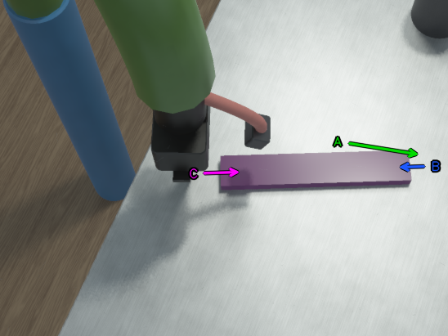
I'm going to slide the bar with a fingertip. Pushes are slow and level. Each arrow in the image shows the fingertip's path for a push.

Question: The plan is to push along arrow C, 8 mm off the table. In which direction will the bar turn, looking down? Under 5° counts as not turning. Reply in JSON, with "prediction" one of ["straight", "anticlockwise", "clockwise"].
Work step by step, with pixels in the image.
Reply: The push goes from (204, 173) to (237, 172).
In the image, it goes mostly right.
The center of mass is at (315, 169).
The push's line passes through the center of mass.
Pushing right, through the center of mass, slides it with almost no turn.
Answer: {"prediction": "straight"}
